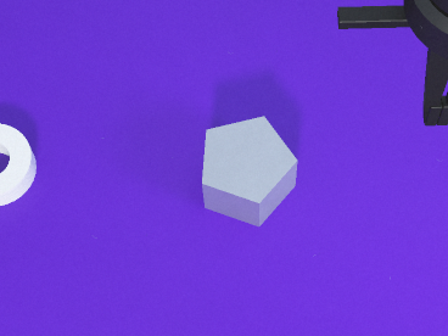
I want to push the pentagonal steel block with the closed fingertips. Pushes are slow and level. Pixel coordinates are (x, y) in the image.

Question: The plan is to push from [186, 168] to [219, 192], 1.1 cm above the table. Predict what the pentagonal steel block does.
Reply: It slides, and turns counterclockwise by about 25° (seen from above).
